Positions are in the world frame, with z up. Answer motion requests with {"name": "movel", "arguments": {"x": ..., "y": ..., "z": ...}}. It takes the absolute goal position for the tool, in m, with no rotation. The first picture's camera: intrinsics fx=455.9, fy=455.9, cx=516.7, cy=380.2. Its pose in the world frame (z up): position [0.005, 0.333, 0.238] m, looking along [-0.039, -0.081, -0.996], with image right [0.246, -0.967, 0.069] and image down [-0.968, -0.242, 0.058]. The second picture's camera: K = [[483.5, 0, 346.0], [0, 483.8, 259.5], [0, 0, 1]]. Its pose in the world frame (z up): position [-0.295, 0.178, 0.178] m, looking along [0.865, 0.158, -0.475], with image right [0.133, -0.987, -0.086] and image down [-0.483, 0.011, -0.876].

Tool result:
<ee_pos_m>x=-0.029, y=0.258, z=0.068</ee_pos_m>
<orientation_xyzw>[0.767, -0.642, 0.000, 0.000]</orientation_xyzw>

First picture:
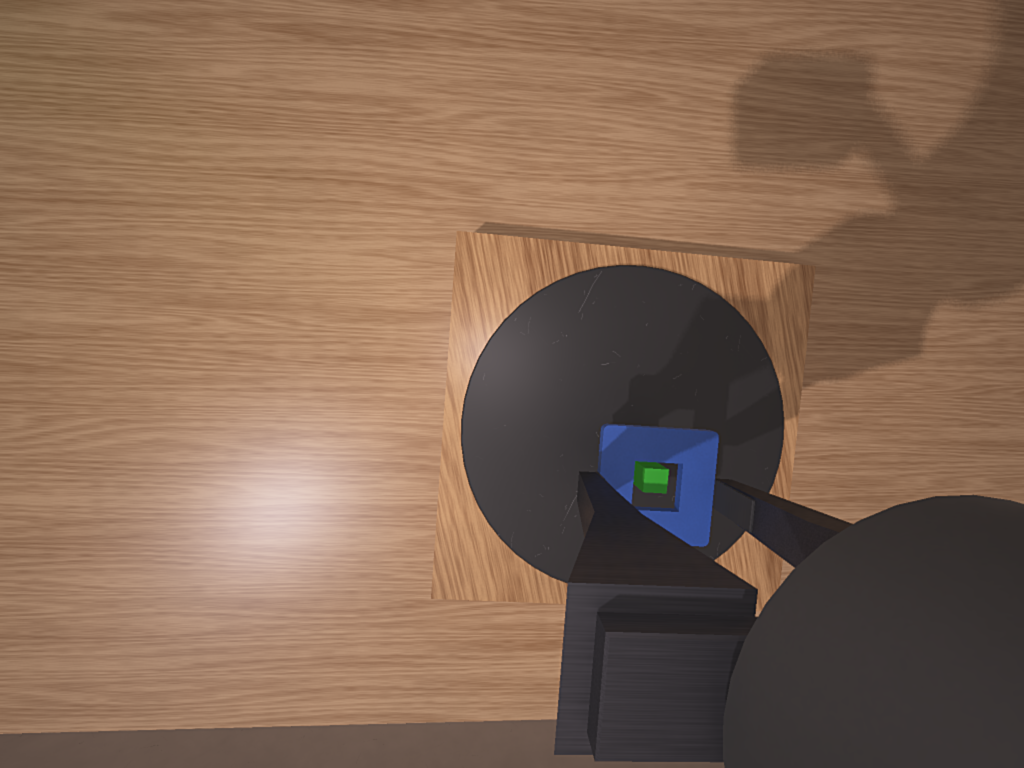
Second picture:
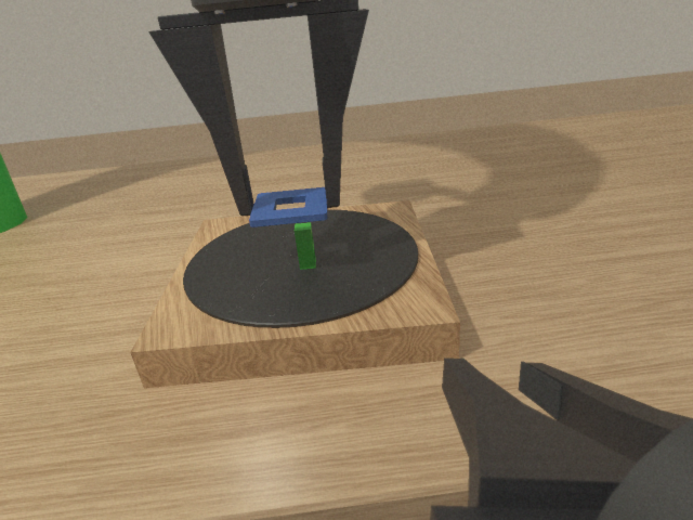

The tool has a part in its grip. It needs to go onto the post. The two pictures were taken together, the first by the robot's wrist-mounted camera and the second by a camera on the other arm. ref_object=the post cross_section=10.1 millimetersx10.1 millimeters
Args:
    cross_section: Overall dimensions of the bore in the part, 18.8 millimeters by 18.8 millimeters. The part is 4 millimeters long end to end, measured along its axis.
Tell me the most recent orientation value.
[0.767, -0.642, 0.000, 0.000]
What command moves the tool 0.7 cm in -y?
{"name": "movel", "arguments": {"x": -0.029, "y": 0.251, "z": 0.068}}
